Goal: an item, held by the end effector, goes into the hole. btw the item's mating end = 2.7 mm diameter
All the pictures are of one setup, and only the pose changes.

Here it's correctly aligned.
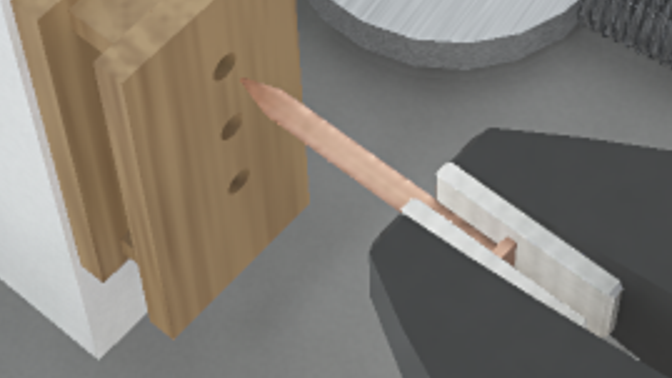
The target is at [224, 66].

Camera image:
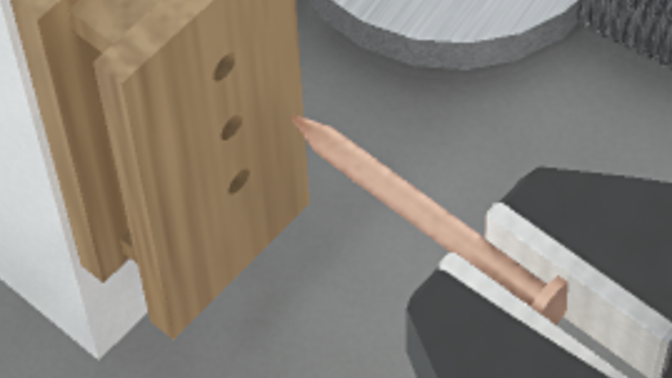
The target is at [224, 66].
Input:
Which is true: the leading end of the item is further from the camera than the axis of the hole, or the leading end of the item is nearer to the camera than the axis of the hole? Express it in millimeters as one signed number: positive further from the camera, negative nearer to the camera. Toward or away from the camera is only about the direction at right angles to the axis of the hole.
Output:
1
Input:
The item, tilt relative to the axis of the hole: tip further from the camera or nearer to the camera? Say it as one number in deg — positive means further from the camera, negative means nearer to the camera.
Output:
3
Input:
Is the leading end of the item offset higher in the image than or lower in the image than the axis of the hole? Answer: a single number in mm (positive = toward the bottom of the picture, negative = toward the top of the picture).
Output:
0

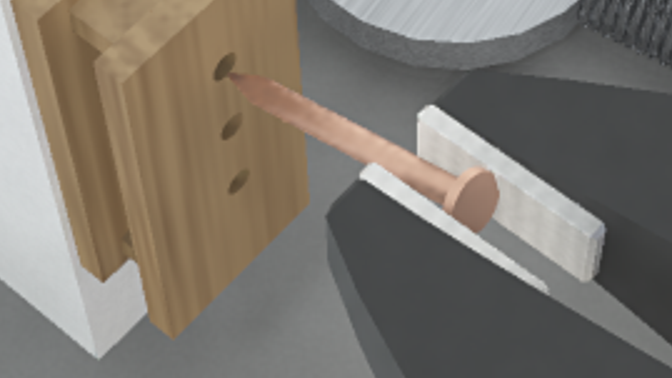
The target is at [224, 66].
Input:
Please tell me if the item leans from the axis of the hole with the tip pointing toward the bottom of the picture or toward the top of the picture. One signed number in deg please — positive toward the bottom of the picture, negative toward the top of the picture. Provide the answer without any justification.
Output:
6
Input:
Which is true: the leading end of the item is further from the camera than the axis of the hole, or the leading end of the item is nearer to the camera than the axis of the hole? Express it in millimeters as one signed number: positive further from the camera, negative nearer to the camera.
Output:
1
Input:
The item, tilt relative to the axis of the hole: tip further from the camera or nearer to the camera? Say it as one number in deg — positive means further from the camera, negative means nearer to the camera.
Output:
16
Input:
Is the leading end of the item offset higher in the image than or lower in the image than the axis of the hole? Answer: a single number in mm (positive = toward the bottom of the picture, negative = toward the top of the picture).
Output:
0

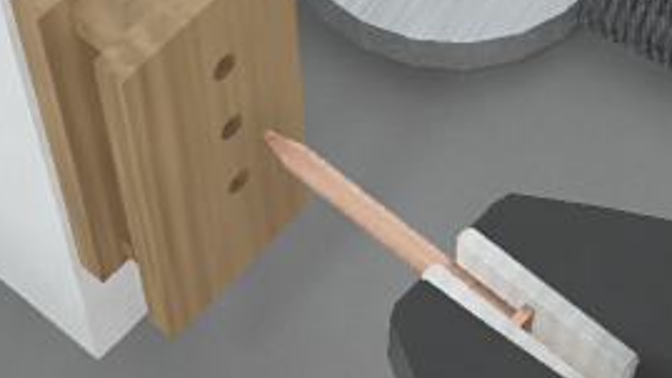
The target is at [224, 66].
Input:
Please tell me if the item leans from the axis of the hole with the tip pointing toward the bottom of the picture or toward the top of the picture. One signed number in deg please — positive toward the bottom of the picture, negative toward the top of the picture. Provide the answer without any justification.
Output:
-2
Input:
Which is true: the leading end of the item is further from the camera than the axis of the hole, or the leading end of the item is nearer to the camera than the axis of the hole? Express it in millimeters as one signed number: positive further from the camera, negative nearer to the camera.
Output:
3
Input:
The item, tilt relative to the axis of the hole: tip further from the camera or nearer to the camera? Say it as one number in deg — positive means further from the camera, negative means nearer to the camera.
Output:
-2
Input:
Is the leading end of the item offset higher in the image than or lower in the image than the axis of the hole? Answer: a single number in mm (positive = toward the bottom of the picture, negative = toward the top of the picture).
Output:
3

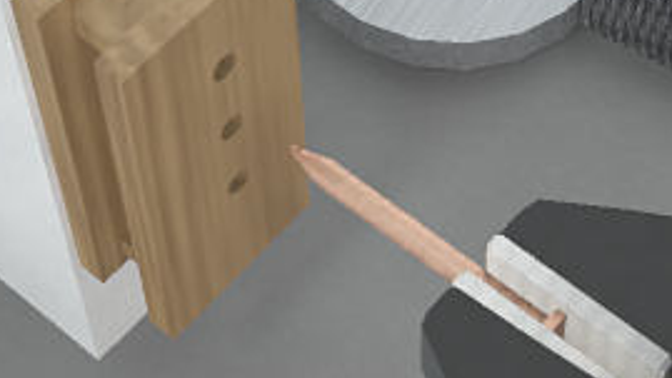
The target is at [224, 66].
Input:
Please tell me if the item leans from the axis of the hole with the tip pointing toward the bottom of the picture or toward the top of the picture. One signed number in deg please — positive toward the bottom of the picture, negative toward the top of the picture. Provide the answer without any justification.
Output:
0
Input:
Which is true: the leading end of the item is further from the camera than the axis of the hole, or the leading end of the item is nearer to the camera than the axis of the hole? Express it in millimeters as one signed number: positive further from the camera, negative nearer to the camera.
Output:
5
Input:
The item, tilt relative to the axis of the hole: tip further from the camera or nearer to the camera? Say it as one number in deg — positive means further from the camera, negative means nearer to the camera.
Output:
0
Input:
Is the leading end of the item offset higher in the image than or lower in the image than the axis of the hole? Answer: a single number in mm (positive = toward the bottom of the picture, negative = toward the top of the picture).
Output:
2

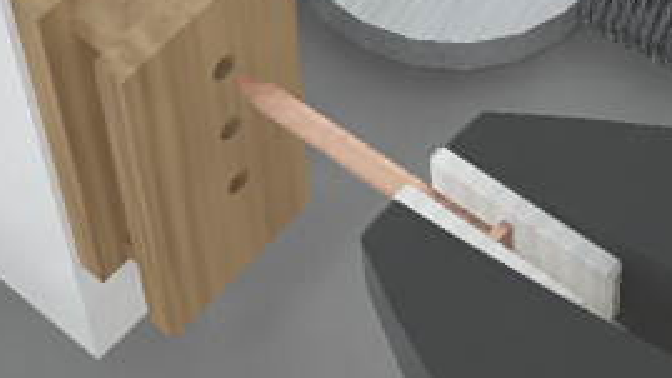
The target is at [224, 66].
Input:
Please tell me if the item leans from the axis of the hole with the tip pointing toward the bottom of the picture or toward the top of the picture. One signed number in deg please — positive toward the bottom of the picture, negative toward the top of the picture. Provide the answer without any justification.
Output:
2
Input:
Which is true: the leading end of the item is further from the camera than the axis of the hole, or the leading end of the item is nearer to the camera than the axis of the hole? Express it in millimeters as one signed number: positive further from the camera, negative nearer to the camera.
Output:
-3
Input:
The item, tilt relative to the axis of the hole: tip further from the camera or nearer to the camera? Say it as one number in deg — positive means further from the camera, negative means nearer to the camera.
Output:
3

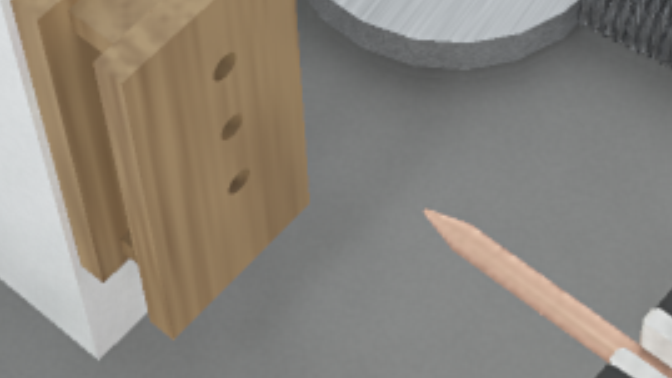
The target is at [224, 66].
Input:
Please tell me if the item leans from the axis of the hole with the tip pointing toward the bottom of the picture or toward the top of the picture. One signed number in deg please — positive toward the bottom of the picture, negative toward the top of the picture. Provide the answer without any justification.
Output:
0
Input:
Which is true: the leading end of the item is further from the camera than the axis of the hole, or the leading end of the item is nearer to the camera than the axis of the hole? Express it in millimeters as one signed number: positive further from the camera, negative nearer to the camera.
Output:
0
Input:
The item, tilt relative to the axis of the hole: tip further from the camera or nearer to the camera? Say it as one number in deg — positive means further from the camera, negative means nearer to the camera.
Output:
0
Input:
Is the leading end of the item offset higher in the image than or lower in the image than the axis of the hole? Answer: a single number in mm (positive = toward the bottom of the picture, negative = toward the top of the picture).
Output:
0
